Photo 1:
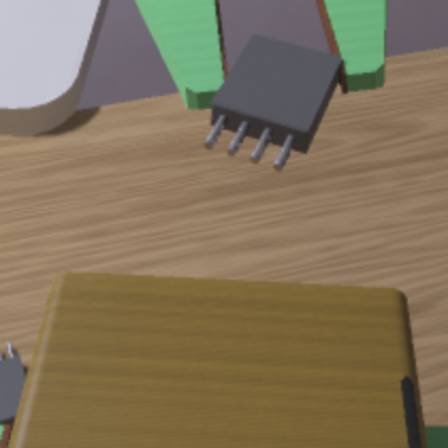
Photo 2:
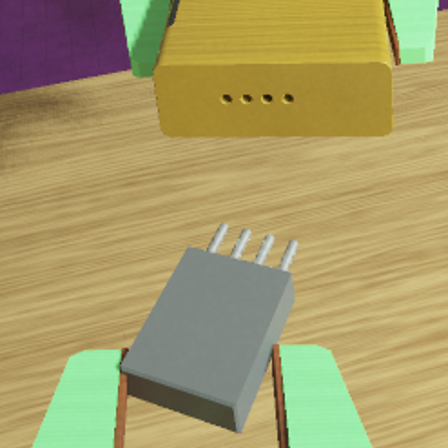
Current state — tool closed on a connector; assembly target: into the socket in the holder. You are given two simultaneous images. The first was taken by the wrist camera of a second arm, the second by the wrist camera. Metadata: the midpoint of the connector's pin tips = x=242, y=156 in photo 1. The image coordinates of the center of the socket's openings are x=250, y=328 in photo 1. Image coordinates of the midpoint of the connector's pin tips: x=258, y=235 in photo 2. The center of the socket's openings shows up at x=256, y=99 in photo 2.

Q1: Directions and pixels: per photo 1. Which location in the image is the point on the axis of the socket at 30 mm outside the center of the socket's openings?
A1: x=257, y=152

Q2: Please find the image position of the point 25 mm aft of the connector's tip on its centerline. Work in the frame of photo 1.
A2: x=296, y=56

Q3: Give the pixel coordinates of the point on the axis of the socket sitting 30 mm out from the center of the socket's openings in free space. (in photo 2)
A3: x=243, y=244

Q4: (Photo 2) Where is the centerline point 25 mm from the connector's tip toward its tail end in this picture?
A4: x=178, y=399

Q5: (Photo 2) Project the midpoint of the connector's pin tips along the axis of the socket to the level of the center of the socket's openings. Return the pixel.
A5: x=268, y=98

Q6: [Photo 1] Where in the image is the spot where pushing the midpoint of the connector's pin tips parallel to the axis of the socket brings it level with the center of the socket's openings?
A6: x=233, y=326

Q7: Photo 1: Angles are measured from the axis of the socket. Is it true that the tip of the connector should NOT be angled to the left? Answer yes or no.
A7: yes

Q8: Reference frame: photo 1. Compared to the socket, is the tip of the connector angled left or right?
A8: Left.

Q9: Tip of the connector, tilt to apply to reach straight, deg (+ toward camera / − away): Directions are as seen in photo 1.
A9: 2°

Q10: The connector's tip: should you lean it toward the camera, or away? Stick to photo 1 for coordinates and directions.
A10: toward

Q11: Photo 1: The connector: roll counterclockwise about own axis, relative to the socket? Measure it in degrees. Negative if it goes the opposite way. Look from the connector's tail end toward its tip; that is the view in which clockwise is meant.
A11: 3

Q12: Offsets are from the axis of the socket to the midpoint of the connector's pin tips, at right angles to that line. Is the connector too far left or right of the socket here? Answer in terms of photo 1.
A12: left

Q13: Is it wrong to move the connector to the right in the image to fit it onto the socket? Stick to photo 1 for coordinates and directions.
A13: No

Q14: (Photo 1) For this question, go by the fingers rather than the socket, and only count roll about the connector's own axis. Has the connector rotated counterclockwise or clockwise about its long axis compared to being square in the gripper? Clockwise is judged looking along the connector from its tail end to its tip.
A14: Counterclockwise

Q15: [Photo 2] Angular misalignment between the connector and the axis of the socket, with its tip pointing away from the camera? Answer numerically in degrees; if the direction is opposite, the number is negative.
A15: -1

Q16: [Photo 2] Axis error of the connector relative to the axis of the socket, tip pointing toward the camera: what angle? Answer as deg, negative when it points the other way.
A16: 1
